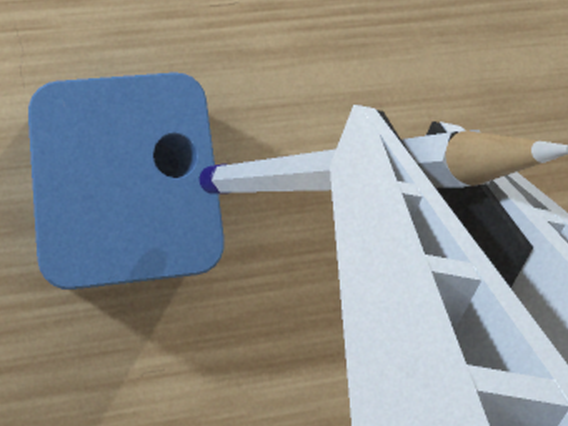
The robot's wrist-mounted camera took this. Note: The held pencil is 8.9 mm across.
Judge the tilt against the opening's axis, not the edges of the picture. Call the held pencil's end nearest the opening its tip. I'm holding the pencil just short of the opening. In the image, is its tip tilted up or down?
Up
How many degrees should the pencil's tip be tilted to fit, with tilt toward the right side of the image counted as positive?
3°
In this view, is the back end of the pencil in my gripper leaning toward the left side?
No
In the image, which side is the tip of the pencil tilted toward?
Left
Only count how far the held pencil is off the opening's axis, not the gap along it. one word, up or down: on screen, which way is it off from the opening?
down
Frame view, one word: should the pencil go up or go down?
up
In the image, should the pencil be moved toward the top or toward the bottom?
Top
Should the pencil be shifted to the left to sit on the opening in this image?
Yes
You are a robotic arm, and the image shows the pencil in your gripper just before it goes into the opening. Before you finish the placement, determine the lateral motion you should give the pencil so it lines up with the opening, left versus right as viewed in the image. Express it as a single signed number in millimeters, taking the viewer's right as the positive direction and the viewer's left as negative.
-9 mm
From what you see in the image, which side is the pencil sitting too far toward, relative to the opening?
The right
